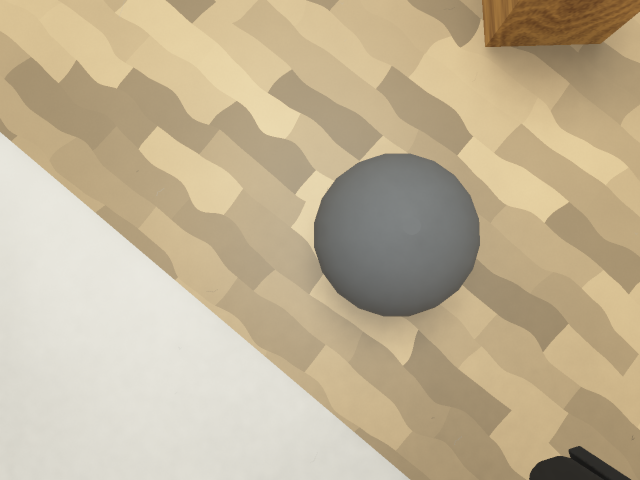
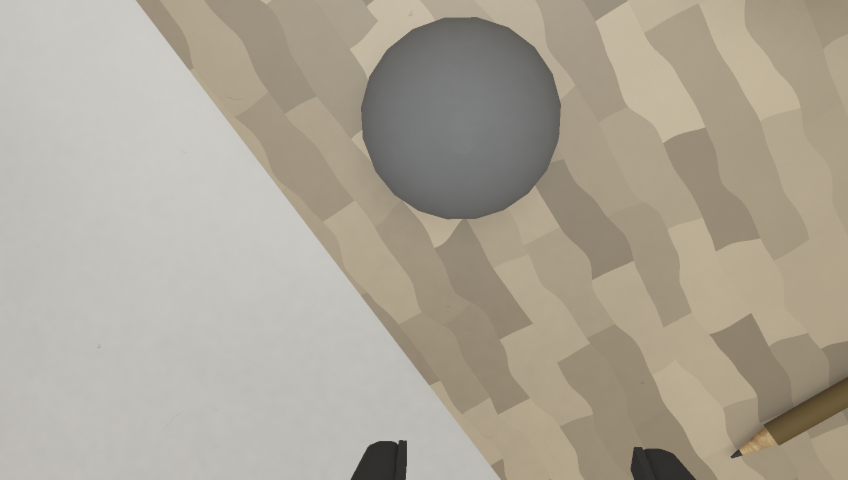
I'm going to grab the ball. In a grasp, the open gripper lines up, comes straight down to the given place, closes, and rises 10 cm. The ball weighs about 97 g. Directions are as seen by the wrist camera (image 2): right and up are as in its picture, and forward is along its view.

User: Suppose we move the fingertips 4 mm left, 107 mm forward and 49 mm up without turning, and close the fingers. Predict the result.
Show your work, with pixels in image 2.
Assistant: Open fingertips: [402, 212] and [523, 214]
Their height above the table: 42 mm
Way in: clear.
The fingers overlap it by 10 mm from their tips.
They meet a corner or a slope.
That's too steep for friction to hold.
Answer: It slips out as the fingers close.

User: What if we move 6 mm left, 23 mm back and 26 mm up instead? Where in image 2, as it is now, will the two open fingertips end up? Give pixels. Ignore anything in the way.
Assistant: [365, 331] and [640, 338]
